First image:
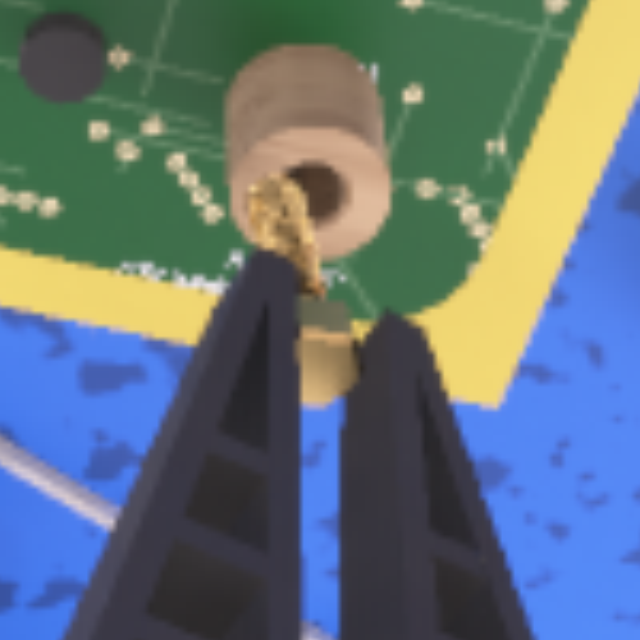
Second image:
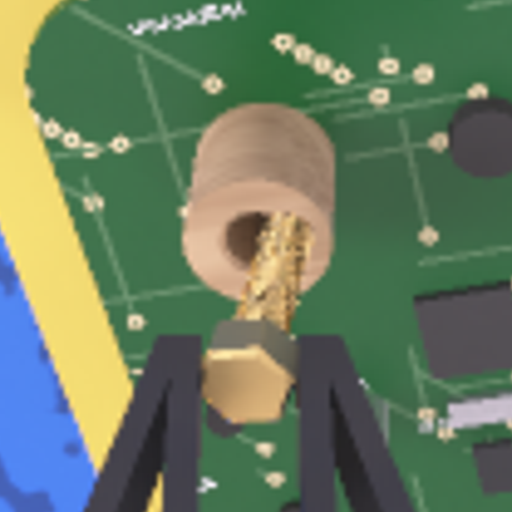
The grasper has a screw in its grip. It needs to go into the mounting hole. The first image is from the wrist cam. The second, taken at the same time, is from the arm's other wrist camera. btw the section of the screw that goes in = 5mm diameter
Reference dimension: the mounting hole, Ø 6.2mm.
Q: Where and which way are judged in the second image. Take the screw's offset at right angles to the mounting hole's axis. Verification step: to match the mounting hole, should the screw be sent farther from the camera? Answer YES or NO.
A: YES
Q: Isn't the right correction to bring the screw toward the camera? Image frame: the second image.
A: No
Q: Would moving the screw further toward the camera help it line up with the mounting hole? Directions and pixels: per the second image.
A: No
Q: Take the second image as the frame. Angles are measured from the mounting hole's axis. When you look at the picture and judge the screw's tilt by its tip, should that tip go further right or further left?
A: The tip should go further left.
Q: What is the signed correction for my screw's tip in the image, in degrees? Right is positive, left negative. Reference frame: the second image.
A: -6°
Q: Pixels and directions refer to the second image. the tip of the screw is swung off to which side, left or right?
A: right
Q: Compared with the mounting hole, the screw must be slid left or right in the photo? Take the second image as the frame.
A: Left
